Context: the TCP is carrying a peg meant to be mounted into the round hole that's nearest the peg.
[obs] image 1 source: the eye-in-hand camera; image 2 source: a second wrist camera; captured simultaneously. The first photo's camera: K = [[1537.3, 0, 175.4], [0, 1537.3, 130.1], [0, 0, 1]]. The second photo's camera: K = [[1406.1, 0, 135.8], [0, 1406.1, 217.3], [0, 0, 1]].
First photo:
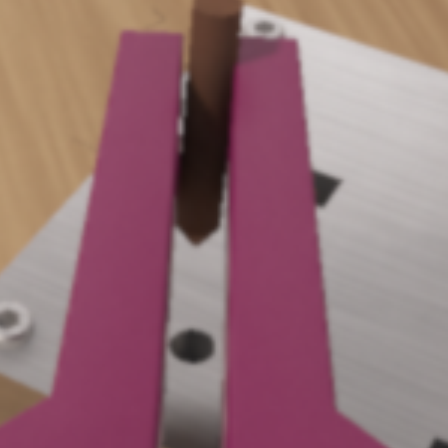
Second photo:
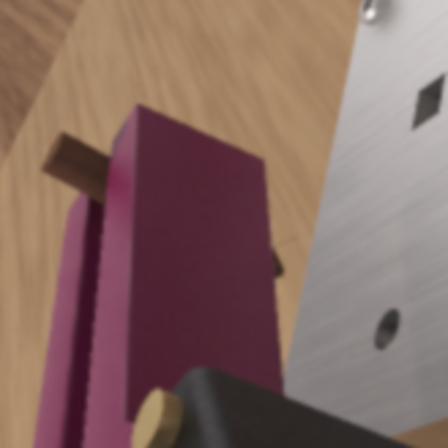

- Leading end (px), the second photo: [282, 273]
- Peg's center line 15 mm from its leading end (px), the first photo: [206, 125]
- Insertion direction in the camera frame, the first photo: [-0.03, 0.77, 0.64]
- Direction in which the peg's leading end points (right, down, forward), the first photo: [-0.07, 0.82, 0.57]
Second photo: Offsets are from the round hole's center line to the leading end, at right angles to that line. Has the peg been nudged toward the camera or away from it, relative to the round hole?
Away from it
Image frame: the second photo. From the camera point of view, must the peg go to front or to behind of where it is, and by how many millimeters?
To front, 1.9 mm
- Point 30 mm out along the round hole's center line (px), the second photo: [148, 228]
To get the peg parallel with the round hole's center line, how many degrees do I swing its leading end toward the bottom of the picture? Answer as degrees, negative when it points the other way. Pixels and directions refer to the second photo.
-5
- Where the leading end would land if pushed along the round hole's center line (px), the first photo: [191, 331]
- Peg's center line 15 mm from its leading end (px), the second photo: [165, 211]
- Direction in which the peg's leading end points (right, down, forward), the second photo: [0.86, 0.46, 0.21]
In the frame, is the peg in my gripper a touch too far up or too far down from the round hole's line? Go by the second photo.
up
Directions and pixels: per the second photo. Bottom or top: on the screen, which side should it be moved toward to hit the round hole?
bottom
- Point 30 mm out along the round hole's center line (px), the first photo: [202, 134]
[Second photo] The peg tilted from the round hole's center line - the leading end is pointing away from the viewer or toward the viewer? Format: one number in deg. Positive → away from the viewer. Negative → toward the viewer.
-3
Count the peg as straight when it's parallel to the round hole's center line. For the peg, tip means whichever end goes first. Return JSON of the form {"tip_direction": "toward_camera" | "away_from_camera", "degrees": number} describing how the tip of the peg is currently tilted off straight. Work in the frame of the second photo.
{"tip_direction": "toward_camera", "degrees": 3}
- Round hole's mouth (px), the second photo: [387, 329]
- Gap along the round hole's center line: 13.3 mm
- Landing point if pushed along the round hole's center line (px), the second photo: [384, 316]
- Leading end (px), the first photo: [195, 243]
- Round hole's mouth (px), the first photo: [192, 346]
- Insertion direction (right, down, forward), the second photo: [0.89, 0.38, 0.26]
